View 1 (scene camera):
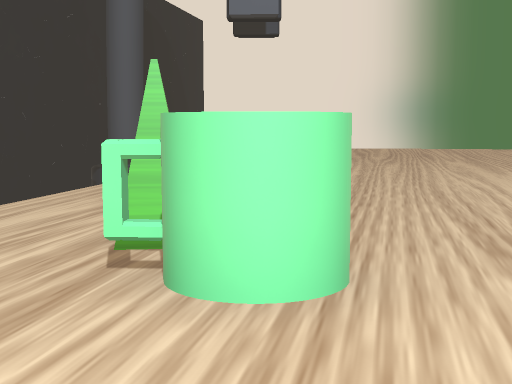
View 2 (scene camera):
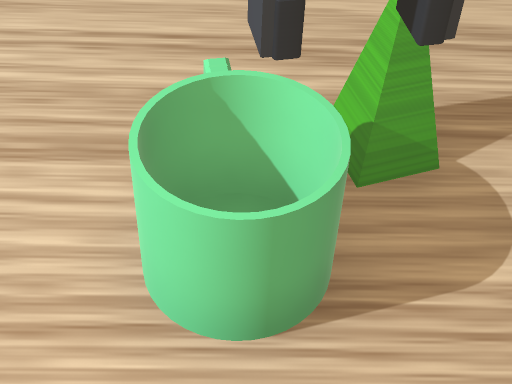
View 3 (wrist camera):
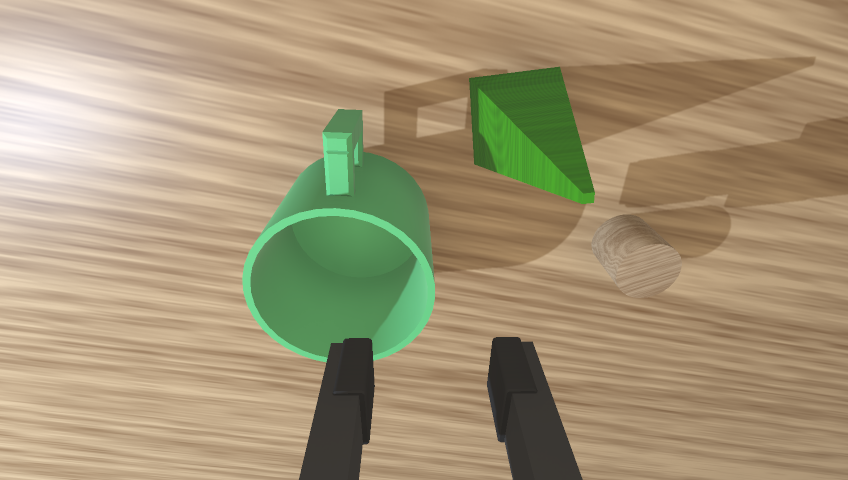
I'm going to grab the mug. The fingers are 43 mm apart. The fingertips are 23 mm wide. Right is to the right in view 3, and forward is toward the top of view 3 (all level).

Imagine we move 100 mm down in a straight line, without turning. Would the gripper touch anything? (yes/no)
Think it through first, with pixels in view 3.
Path of the gripper's tip: (431, 363) to (424, 235)
Height above the table: 122 mm to 22 mm
Nothing is in the way.
Answer: no
